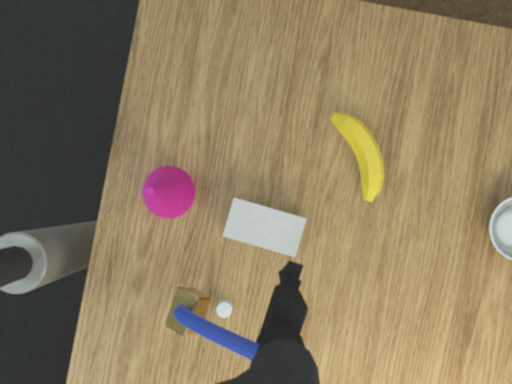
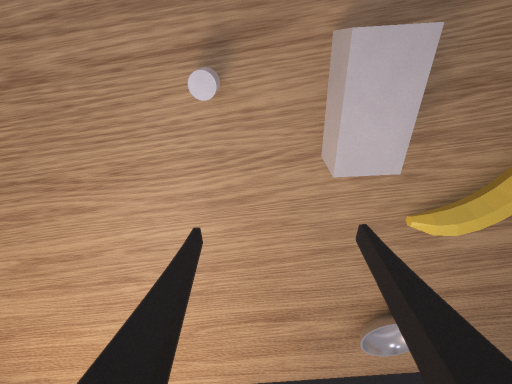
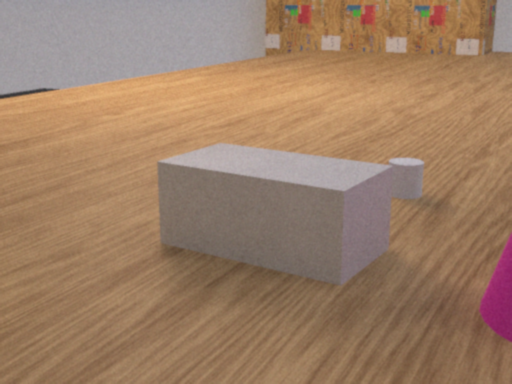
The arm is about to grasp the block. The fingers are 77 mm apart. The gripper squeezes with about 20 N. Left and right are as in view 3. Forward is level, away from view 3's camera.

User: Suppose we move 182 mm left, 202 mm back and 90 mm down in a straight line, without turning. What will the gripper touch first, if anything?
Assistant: Nothing
